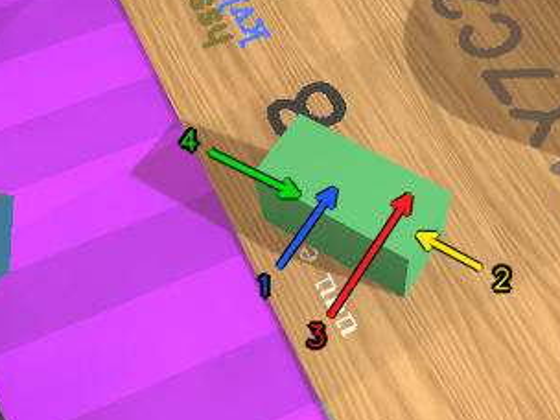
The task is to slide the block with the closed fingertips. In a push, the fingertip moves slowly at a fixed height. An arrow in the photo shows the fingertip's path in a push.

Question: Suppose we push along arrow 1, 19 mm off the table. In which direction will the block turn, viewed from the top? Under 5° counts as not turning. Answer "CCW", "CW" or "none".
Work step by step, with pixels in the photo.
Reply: The push goes from [279, 265] to [333, 190].
In the photo, it goes mostly up.
The center of mass is at [352, 207]. Projected to the push's height, it's at [352, 202].
The push's line passes left of the center of mass.
Pushing up, left of the center of mass, turns it clockwise.
Answer: CW
